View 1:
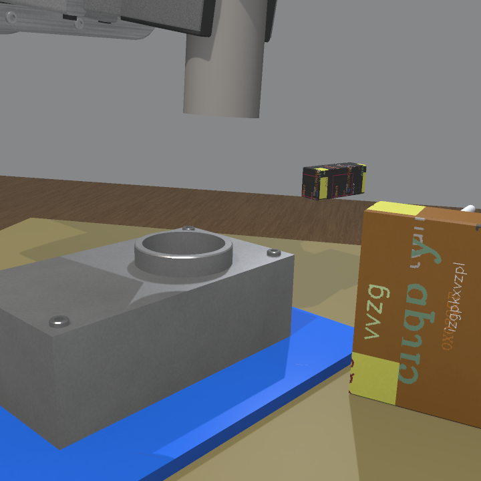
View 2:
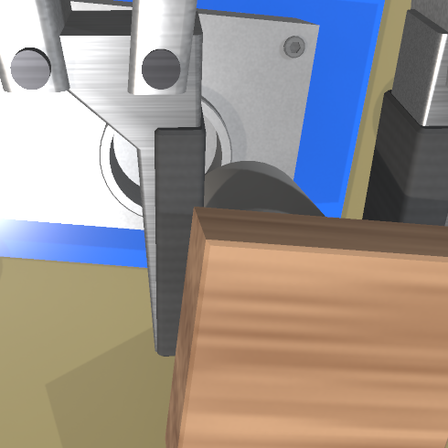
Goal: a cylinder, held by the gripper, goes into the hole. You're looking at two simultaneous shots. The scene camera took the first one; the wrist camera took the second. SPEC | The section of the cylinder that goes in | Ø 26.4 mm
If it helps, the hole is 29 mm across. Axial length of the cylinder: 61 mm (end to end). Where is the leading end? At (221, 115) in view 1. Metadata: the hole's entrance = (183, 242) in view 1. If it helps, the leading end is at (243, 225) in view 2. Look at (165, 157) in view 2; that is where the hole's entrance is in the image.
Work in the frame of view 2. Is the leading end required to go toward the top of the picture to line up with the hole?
Yes
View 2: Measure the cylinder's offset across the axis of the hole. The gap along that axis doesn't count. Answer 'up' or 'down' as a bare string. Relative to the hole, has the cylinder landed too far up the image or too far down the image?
down
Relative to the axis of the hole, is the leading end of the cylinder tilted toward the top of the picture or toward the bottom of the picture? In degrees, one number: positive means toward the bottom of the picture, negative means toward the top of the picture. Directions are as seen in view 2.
0
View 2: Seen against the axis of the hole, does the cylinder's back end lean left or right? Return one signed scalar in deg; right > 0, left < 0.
4
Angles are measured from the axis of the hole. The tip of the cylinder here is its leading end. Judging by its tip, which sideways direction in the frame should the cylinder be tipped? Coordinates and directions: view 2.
Right
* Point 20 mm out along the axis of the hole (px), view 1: (184, 186)
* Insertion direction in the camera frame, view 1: [-0.03, 0.96, 0.27]
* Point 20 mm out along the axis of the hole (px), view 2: (166, 178)
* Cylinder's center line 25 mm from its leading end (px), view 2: (268, 272)
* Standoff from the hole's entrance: 43 mm
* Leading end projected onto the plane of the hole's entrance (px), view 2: (224, 170)
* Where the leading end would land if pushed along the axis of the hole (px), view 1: (219, 235)
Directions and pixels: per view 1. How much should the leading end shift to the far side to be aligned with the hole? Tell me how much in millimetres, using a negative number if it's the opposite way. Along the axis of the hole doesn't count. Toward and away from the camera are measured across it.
-10
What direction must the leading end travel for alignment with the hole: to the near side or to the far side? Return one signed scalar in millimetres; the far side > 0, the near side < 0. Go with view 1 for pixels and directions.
-10
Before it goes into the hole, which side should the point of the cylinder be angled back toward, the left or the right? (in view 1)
It should be angled back toward the right.
